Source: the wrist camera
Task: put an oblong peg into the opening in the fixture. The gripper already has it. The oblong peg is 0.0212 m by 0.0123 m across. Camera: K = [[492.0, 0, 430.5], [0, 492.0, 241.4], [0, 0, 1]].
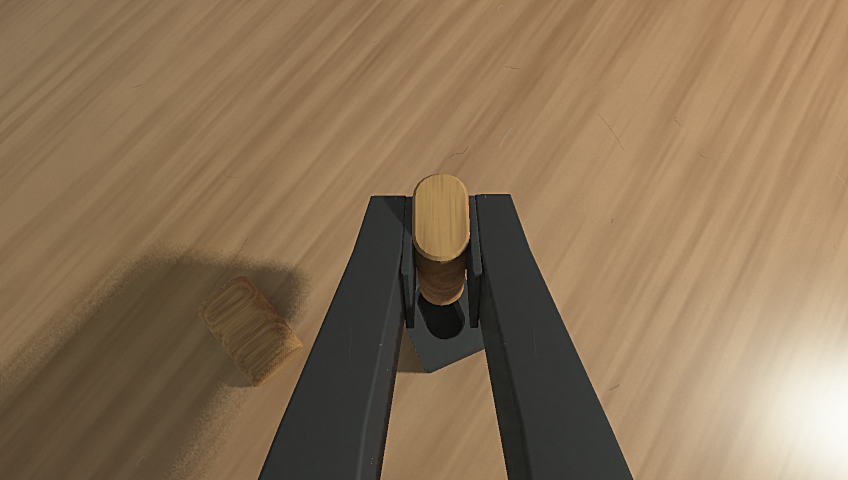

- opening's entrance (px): (439, 307)
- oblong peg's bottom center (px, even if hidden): (441, 269)
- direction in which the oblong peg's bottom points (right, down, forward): [0.02, 0.40, 0.92]
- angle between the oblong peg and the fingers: 66°
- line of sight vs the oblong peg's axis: 20°
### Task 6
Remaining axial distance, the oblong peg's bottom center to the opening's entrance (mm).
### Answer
Unclear from nearly end-on: about 27 to 45 mm. A look from the side would help.
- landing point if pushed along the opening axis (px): (441, 297)
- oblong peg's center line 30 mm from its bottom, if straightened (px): (440, 229)
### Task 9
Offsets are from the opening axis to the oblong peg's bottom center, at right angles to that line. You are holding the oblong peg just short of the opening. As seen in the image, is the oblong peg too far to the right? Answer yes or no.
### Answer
Yes
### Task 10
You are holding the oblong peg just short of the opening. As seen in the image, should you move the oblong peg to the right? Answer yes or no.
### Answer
No
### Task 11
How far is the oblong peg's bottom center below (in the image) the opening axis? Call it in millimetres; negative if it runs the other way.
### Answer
-3.5
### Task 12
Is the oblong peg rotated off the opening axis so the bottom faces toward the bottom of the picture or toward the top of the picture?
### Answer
down
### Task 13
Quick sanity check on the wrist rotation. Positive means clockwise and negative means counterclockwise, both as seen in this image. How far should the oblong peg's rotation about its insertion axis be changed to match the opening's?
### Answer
-23°
